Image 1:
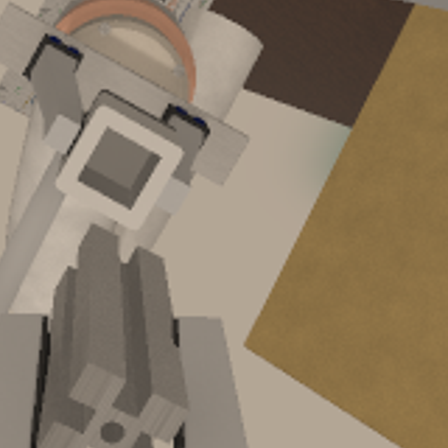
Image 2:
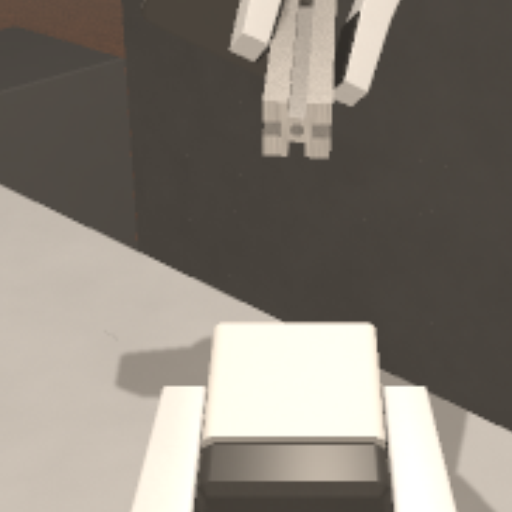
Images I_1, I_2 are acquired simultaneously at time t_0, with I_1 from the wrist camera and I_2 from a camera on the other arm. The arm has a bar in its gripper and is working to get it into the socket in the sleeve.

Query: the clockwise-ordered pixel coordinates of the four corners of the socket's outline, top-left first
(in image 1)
(107, 126), (162, 157), (130, 210), (76, 180)

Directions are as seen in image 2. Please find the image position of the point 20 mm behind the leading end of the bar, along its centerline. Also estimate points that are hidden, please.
(301, 79)

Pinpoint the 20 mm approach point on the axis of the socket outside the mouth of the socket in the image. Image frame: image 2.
(295, 290)

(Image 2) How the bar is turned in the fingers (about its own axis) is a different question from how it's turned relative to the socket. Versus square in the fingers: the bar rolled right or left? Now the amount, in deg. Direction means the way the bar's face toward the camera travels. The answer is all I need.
left, 27°

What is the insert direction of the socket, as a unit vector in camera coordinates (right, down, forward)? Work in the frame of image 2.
[0.00, 0.59, -0.81]

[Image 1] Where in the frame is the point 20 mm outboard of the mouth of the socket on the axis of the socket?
(119, 189)

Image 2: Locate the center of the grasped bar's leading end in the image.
(296, 130)

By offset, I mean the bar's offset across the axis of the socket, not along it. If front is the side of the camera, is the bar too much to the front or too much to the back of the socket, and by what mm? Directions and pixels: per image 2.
Too much to the front, 4.5 mm.

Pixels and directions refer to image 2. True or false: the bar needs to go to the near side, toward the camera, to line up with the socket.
False

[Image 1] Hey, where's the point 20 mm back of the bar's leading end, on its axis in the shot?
(110, 325)

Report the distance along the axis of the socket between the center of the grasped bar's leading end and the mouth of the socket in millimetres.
65.3 mm

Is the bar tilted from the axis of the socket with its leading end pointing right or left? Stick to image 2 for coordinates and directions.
left

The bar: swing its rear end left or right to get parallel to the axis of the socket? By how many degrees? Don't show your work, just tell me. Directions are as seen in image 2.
left, 3°

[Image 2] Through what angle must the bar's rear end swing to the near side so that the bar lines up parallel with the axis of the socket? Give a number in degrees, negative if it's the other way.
-3

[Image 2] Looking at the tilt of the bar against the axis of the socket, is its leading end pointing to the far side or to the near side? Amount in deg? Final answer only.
far side, 3°

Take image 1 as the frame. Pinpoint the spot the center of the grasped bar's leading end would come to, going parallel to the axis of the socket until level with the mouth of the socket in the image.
(110, 183)

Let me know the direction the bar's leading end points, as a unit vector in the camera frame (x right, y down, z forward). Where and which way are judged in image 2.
[-0.05, 0.63, -0.78]

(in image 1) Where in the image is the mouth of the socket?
(119, 168)

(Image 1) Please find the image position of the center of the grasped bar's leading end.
(108, 274)

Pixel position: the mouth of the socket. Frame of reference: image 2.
(294, 376)

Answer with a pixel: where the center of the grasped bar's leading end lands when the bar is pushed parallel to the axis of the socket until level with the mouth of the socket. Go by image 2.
(295, 358)

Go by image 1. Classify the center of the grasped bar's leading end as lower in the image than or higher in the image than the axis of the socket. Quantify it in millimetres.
lower, 4.0 mm
